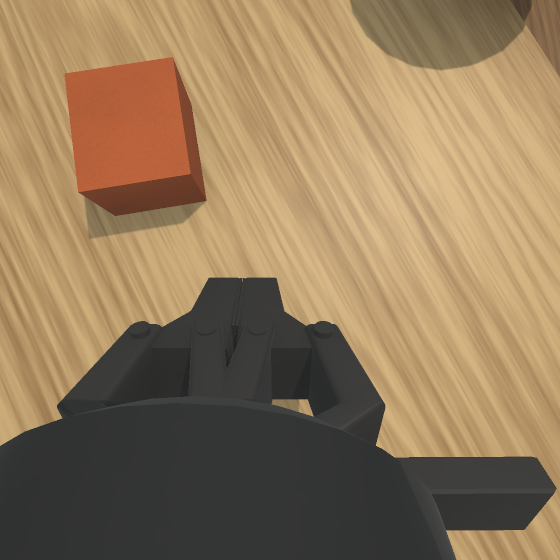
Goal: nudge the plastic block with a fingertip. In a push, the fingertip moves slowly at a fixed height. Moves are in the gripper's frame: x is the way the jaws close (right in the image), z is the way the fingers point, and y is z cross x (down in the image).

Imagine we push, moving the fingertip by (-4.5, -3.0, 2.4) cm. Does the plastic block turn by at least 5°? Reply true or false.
true

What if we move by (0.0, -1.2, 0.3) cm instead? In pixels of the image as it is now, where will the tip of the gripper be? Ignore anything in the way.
(242, 263)

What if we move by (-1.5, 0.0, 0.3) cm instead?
(196, 295)

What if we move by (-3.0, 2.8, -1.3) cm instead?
(151, 396)

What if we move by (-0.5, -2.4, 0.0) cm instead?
(220, 230)
